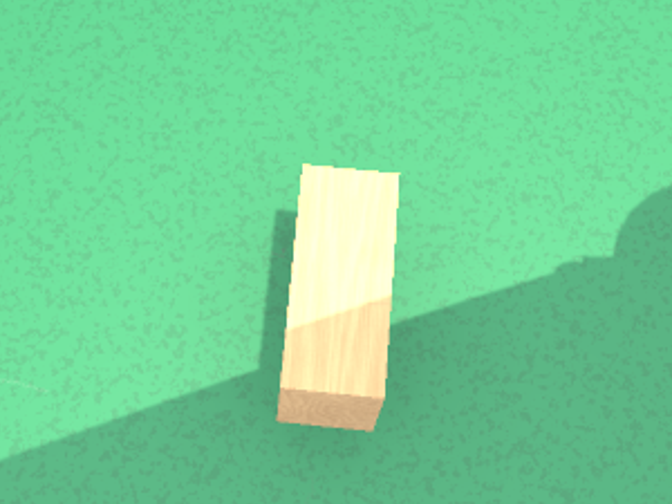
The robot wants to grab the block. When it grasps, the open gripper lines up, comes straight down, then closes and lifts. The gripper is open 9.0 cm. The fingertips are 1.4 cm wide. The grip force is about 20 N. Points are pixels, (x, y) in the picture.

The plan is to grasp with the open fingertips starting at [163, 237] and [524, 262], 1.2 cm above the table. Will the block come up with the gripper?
Yes
